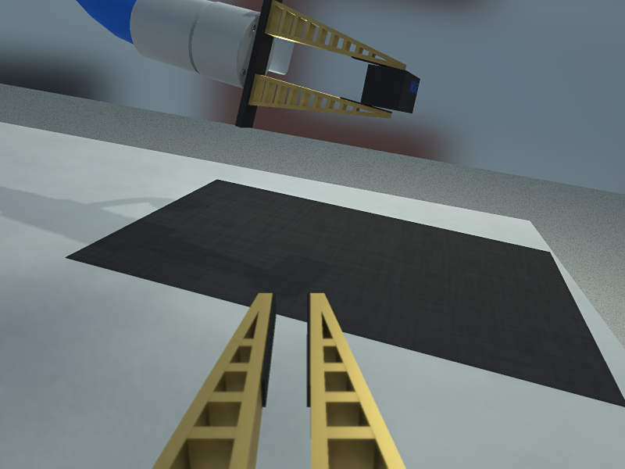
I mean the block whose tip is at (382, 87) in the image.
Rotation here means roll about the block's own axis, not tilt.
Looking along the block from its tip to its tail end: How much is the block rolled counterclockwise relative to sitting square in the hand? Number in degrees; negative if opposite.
+5
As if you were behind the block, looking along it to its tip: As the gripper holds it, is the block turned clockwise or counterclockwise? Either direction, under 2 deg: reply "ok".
Clockwise
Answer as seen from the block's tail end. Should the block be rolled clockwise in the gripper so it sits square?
No
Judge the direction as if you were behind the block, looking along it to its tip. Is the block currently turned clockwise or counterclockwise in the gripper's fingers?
Clockwise
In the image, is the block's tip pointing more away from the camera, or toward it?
Toward
